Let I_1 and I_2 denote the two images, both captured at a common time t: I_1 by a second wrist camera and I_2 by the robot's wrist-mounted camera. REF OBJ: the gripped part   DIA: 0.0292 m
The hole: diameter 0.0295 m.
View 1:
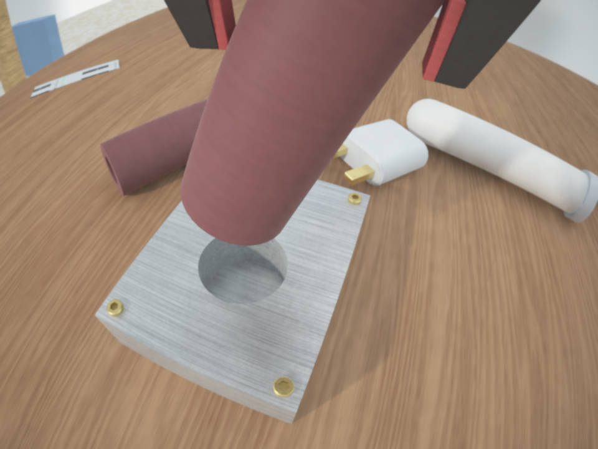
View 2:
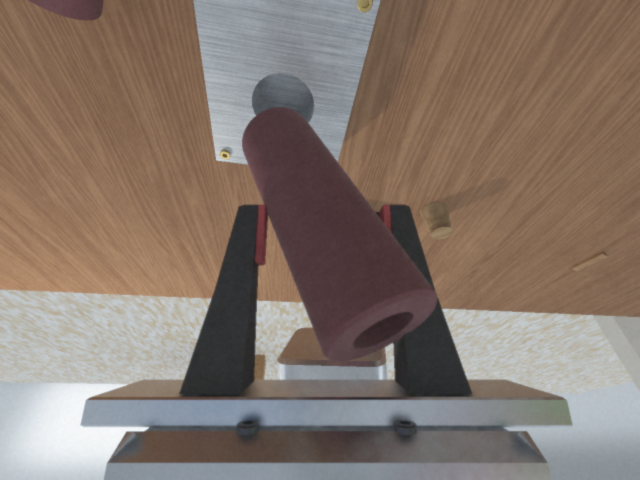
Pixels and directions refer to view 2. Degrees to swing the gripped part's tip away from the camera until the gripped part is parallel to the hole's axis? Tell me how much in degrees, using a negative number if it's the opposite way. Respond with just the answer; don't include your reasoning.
-8

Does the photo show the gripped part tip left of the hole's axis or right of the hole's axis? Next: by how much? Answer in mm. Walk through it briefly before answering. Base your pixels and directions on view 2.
Tip at (277, 142), hole at (283, 105)
Gap along the axis ≈ 29.4 mm
Pushed straight in, it lands at (283, 105)
Its miss has a component of 0.0 px right
Scale that way ≈ 2.15 px/mm
Offset = 0.0 / 2.15 = 0.0 mm
=> 0.0 mm

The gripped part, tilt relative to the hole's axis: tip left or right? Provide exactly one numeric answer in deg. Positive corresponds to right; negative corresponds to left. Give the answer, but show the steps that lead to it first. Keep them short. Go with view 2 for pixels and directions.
Tip at (277, 142)
50 mm back along its center line: (324, 225)
If it were straight, that would be at (263, 240)
The difference has a component of 57.2 px right
At about 3.29 px/mm, that's 57.2 / 3.29 = 17.4 mm
Its tail end leans asin(17.4 / 50) = 20° that way, so its tip points left
=> -20
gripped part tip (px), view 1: (235, 197)
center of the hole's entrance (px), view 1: (242, 263)
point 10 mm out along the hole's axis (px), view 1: (240, 244)
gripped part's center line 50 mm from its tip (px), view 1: (330, 17)
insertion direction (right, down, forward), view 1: [-0.07, 0.66, 0.74]
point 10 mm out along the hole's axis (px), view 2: (281, 117)
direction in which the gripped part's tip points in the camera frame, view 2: [-0.37, -0.70, 0.62]
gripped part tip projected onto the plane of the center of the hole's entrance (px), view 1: (242, 263)
